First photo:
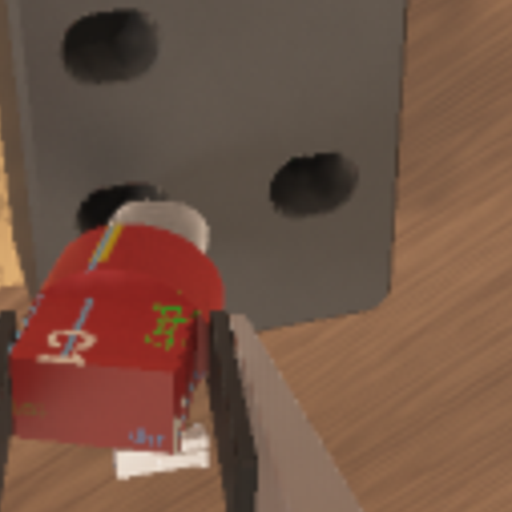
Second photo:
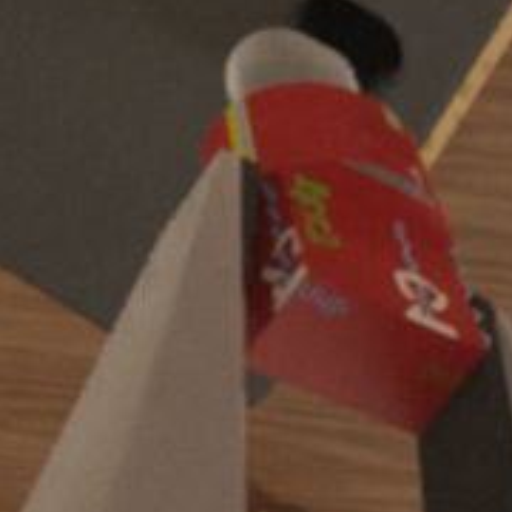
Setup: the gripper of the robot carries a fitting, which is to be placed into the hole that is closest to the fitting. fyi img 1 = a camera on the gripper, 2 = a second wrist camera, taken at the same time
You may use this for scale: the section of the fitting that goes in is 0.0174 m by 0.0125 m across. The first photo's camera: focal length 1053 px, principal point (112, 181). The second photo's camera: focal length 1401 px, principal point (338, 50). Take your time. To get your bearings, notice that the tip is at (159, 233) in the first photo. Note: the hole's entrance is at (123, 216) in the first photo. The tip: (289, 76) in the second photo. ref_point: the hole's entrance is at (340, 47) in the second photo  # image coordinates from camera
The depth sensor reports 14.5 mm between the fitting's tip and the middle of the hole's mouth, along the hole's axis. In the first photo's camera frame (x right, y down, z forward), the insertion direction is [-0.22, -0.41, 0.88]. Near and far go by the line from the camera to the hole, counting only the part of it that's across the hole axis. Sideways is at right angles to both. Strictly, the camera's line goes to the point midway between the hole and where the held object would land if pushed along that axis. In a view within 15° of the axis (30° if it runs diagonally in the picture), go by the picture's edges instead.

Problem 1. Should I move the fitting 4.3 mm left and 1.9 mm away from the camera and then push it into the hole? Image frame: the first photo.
No. Tilt the fitting's back end 20 deg right and 15 deg away from the camera, pivoting on its tip. Roll it 3 deg counterclockwise, as seen from its back end. Then make that move, and guide it straight in.
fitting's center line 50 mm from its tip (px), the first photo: (100, 382)
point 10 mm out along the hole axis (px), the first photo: (136, 241)
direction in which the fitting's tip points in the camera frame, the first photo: [0.19, -0.35, 0.92]
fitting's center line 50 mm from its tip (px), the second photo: (354, 319)
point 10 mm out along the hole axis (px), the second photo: (329, 61)
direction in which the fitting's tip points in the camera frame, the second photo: [-0.16, -0.46, 0.87]
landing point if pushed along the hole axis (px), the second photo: (308, 55)
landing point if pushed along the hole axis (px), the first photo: (139, 197)
